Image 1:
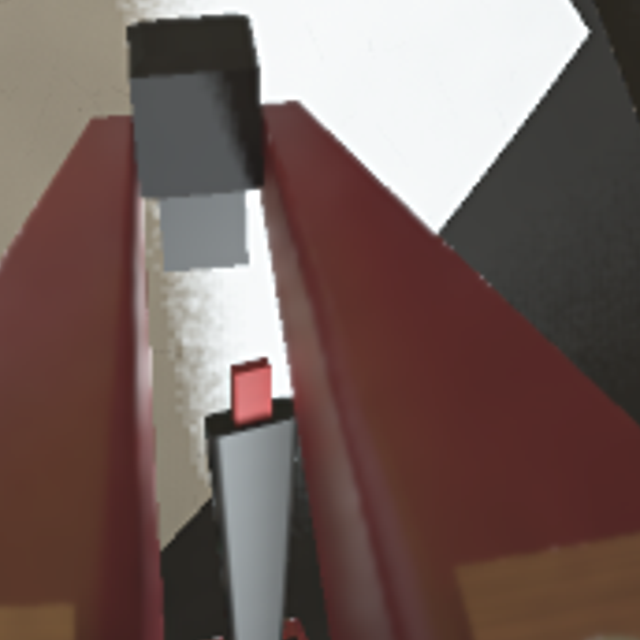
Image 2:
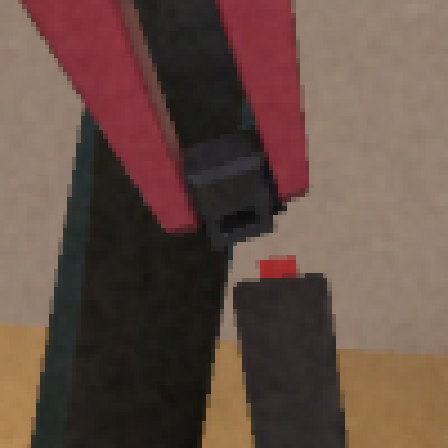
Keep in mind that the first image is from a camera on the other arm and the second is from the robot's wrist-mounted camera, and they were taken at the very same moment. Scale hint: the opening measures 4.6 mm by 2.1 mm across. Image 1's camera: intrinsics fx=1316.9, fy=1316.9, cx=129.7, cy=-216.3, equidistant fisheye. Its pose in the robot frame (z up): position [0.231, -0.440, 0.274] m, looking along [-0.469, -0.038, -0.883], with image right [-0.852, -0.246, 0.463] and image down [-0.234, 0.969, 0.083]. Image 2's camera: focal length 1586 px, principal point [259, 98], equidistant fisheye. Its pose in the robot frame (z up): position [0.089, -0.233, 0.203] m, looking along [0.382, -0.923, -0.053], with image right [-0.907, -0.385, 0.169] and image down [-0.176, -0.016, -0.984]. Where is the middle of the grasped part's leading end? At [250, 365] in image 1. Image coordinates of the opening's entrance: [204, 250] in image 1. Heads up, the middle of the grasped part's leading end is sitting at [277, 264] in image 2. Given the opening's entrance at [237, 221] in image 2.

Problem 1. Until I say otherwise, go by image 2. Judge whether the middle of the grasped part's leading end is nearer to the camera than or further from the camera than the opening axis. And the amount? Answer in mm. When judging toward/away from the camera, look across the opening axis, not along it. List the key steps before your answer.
Image 2: tip at [277, 264], opening at [237, 221]
Image 1: tip at [250, 365], opening at [204, 250]
Let g be the gap along the axis, d the offset away from image 2's camera, and s the offset to the right in image 2
s ≈ 3.9 mm
In image 2 it looks 5.0 mm out along the axis: 0.33 g + 0.94 d - 0.03 s = 5.0
In image 1 it looks 12.2 mm out along the axis: 0.76 g - 0.64 d - 0.15 s = 12.2
Solving: g = 16.5 mm, d = -0.4 mm
So: Nearer, 0.4 mm

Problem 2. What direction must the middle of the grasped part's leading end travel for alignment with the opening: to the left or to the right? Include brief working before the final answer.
Tip at [277, 264], opening at [237, 221]
Gap along the axis ≈ 16.5 mm
Pushed straight in, it lands at [270, 214]
Its miss has a component of 32.8 px to the right
Scale that way ≈ 8.45 px/mm
Offset = 32.8 / 8.45 = 3.9 mm
So: Left
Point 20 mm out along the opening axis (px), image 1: [214, 394]
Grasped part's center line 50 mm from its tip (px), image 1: [255, 623]
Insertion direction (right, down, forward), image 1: [-0.08, -0.93, -0.35]
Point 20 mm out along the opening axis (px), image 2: [242, 283]
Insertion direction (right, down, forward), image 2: [-0.04, -0.26, 0.97]
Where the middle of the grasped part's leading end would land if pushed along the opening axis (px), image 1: [246, 244]

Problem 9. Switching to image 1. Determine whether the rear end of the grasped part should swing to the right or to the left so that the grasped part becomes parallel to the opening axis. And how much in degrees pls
0°

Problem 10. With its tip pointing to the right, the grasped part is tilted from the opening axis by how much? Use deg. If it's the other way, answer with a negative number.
0
